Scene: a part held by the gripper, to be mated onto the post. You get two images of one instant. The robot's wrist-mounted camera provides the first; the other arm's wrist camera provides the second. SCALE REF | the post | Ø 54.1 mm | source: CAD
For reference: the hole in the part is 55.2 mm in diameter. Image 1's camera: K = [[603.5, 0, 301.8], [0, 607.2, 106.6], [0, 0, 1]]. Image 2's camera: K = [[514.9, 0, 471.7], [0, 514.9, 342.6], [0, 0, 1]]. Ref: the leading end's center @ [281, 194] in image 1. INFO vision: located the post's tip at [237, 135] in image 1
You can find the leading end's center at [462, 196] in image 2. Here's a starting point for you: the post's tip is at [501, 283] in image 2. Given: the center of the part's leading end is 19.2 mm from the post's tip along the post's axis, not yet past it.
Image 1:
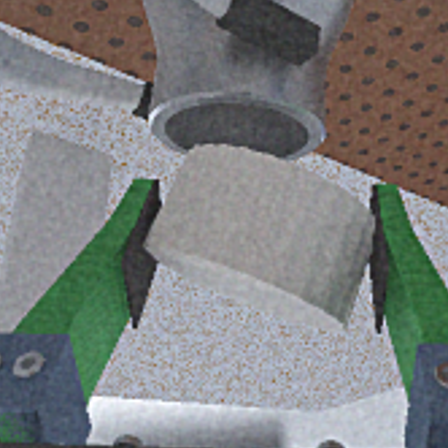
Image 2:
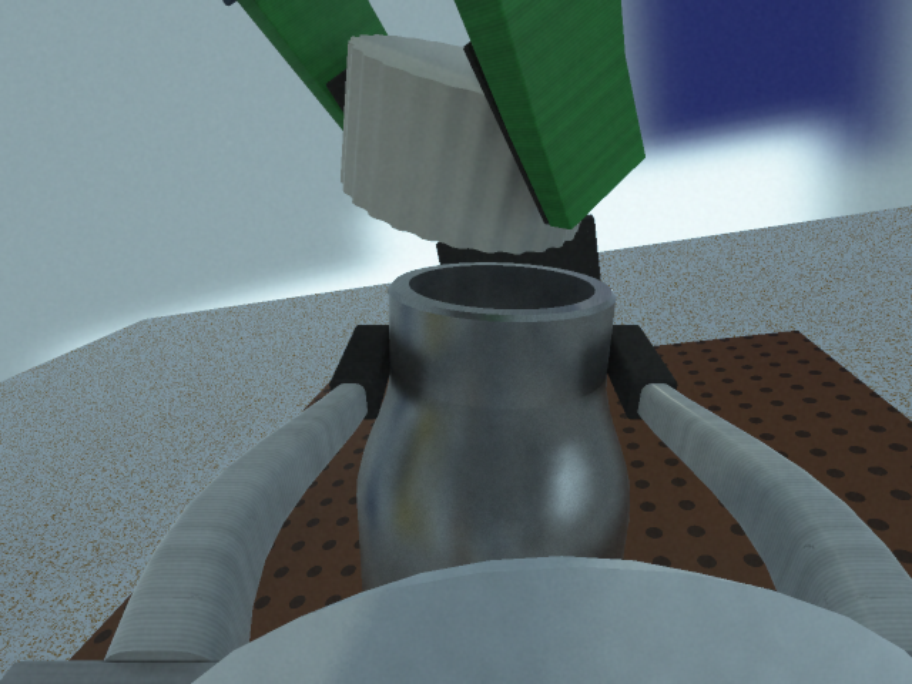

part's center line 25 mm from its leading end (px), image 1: [248, 277]
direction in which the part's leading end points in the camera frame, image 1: [0.35, -0.84, 0.42]
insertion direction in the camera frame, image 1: [0.02, -0.90, 0.44]
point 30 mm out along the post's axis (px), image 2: [507, 150]
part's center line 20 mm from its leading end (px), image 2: [479, 111]
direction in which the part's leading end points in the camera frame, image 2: [-0.20, 0.79, 0.58]
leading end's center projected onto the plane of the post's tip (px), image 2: [461, 273]
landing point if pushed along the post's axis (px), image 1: [283, 133]
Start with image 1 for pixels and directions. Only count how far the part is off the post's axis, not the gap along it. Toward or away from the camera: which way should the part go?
Away from the camera
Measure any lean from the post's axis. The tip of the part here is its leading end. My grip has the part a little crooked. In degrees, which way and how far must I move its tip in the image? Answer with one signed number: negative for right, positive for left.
19°
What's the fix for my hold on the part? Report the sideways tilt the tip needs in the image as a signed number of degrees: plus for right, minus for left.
-19°
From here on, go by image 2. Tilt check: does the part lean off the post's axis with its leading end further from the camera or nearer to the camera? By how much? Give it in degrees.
further, 16 degrees
